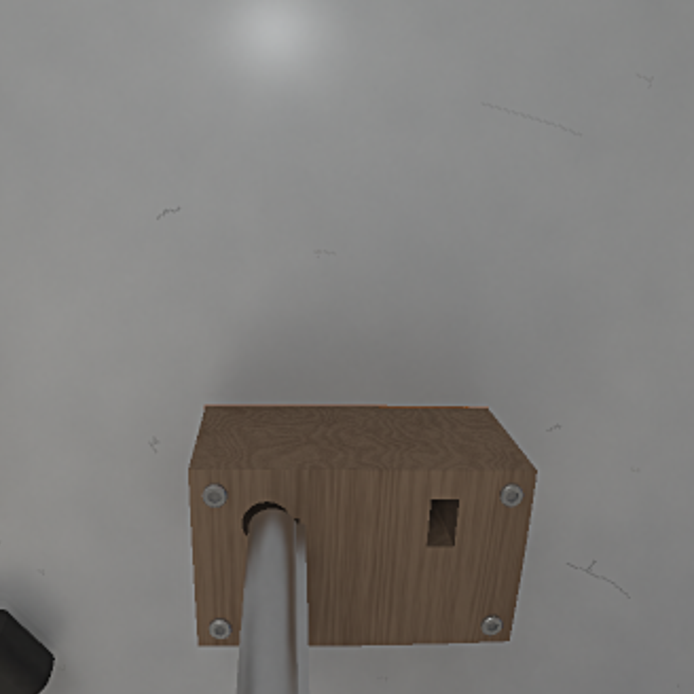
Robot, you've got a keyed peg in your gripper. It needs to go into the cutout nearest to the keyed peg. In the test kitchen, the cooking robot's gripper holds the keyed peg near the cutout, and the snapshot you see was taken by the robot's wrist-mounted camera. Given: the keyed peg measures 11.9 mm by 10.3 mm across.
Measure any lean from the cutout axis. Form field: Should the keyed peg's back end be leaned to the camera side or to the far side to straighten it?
The back end should be leaned 8° to the camera side.

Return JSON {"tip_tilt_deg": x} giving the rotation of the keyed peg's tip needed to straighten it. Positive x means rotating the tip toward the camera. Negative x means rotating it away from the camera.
{"tip_tilt_deg": -8}

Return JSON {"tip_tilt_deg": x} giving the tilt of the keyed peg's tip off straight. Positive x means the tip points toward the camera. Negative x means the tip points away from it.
{"tip_tilt_deg": 8}

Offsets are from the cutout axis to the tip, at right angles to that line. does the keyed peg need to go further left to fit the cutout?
yes

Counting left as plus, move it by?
1.3 mm

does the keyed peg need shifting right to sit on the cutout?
no
